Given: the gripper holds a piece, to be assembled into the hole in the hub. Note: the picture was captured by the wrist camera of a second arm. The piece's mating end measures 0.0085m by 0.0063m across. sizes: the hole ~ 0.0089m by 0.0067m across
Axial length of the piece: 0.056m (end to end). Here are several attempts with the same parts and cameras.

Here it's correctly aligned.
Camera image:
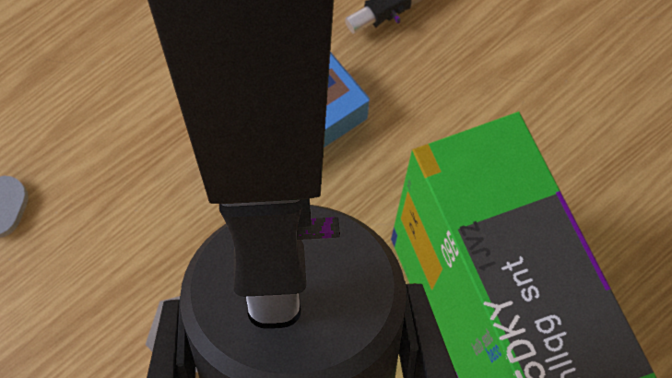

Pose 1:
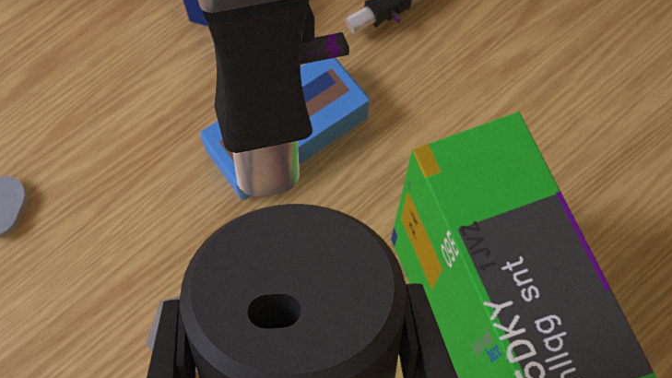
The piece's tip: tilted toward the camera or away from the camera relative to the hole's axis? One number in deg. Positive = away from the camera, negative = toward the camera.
0
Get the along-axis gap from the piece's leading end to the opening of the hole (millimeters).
30.0 mm
